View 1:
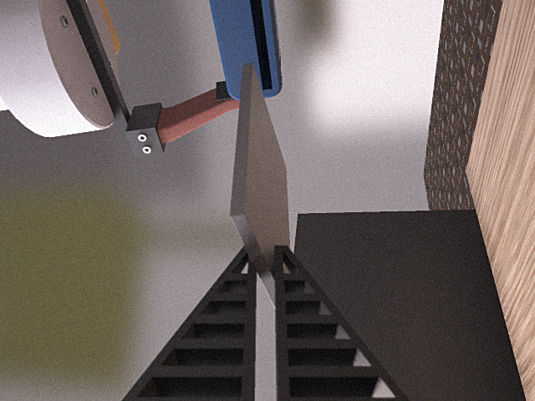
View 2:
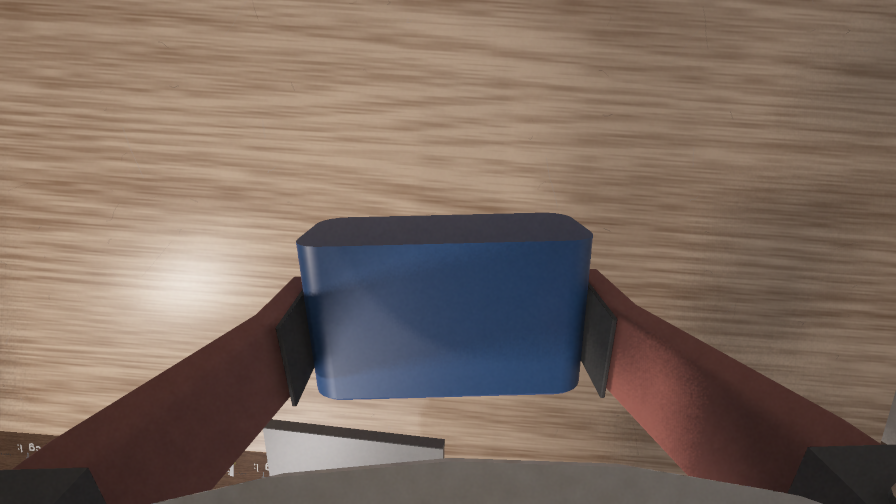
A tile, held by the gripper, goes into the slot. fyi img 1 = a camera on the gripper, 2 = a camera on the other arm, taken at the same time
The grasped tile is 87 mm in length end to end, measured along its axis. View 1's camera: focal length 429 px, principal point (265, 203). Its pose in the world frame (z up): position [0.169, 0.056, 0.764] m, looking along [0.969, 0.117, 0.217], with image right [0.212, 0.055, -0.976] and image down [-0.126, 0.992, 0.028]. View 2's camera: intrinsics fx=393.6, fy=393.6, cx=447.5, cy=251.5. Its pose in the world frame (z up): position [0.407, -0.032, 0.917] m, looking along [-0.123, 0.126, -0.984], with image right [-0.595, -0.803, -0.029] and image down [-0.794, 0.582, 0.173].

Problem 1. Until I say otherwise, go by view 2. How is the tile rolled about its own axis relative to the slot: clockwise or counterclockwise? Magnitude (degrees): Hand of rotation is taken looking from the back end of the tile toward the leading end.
Counterclockwise, 8 degrees
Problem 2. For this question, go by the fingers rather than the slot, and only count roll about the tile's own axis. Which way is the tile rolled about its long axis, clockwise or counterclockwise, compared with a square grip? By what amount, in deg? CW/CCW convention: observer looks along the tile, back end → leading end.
Counterclockwise, 16 degrees
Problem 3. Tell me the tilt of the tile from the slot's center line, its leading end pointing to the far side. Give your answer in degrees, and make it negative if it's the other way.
0
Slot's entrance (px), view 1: (259, 30)
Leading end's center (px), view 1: (266, 121)
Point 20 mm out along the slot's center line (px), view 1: (259, 47)
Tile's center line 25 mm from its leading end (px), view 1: (266, 154)
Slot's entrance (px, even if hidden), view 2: (450, 355)
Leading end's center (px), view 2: (352, 433)
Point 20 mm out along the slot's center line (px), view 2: (451, 411)
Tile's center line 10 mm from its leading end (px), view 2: (354, 458)
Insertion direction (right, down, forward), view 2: [-0.02, -0.95, -0.31]
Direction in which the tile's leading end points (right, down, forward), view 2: [0.02, -0.95, -0.30]
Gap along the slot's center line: 27 mm
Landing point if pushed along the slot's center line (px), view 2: (344, 360)
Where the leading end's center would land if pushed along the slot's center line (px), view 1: (266, 93)
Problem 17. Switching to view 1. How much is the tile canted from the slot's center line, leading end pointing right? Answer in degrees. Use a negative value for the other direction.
0
